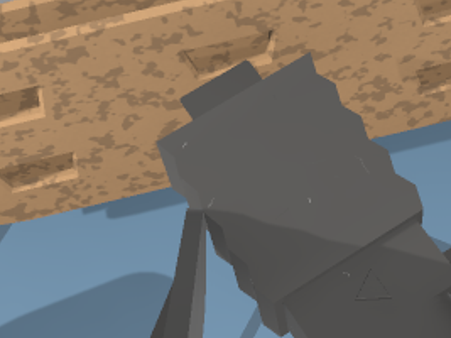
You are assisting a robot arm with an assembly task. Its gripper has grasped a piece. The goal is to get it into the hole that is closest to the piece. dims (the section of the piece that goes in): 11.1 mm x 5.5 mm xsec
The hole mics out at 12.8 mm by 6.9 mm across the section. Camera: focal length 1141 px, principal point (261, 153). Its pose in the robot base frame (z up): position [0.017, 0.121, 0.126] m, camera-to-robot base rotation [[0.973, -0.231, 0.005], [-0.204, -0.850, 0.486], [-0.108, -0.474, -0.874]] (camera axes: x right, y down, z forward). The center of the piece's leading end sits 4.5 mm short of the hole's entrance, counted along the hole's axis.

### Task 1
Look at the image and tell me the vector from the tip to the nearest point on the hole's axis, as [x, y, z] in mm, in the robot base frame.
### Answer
[3.1, 0.0, 0.1]

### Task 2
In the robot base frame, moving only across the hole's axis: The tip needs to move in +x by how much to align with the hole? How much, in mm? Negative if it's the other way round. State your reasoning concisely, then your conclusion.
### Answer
Move right ≈ 3.1 mm, along [1.00, 0.00, -0.01]
Move away from the camera ≈ -0.2 mm, along [-0.01, 0.00, -1.00]
x: 3.1 × 1.0 + -0.2 × -0.01 = 3.1 mm
Final answer: 3.1

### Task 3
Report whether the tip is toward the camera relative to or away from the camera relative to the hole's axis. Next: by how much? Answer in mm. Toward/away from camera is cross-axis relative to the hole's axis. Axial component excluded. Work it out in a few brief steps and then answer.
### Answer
Tip at (215, 88), hole at (230, 56)
Gap along the axis ≈ 4.5 mm
Pushed straight in, it lands at (209, 62)
Its miss has a component of 0.8 px away from the camera
Scale that way ≈ 4.01 px/mm
Offset = 0.8 / 4.01 = 0.2 mm
Final answer: 0.2 mm away

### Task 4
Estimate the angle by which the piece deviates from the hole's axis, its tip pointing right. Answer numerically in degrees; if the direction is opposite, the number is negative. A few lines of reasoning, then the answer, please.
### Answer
Tip at (215, 88)
30 mm back along its center line: (336, 255)
If it were straight, that would be at (259, 284)
The difference has a component of 82.0 px right
At about 7.89 px/mm, that's 82.0 / 7.89 = 10.4 mm
Its back end leans asin(10.4 / 30) = 20° that way, so its tip points left
Final answer: -20

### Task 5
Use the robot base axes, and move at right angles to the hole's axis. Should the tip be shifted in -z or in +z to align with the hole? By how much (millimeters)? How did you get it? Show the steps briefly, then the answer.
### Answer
Move right ≈ 3.1 mm, along [1.00, 0.00, -0.01]
Move away from the camera ≈ -0.2 mm, along [-0.01, 0.00, -1.00]
z: 3.1 × -0.01 + -0.2 × -1.0 = 0.2 mm
Final answer: 0.2 mm +z

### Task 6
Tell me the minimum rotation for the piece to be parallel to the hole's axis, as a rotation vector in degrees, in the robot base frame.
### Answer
[-2, 0, -20]
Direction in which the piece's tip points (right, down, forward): [-0.53, -0.73, 0.43]
